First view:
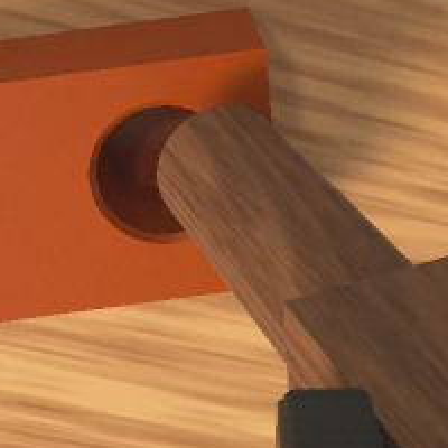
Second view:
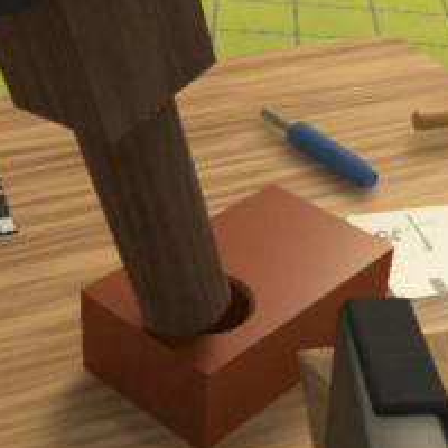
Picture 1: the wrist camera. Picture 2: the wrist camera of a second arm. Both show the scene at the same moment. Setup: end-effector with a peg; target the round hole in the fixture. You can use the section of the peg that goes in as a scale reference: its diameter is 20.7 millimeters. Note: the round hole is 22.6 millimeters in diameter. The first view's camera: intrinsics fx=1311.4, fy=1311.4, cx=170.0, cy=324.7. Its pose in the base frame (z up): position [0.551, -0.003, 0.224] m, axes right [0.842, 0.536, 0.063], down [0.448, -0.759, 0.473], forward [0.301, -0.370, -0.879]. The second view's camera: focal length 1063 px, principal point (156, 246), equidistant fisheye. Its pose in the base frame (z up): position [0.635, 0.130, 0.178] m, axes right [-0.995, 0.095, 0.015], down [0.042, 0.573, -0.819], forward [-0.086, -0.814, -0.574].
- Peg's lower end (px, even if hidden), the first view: (214, 160)
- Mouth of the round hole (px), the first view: (165, 174)
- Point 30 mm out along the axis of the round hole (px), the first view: (177, 252)
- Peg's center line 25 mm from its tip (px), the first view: (276, 231)
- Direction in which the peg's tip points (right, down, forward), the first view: [-0.33, -0.51, 0.79]
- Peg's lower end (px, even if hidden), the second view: (187, 308)
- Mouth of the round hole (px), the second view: (202, 300)
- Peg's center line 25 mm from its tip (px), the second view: (160, 226)
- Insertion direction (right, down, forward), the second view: [-0.01, 0.82, 0.57]
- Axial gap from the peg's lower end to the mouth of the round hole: 0.38 cm
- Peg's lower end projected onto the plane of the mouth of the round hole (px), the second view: (187, 320)
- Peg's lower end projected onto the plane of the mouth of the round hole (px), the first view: (212, 152)
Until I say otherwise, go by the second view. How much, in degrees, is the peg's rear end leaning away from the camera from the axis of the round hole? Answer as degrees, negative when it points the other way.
-7
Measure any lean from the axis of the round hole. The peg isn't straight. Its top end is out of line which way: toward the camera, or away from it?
toward
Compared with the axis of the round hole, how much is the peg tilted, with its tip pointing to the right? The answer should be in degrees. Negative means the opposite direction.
+15
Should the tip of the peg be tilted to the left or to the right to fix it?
The tip should be tilted to the left.
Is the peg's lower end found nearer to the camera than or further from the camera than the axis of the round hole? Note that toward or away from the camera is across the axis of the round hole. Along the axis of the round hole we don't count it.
Nearer
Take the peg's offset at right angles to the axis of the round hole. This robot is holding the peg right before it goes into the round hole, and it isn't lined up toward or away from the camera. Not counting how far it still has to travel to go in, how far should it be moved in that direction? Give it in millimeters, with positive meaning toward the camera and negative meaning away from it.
-7.8 mm
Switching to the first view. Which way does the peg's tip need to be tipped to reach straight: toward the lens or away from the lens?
Away from the lens, by 7°.
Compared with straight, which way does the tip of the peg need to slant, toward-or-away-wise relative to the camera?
Away from the camera
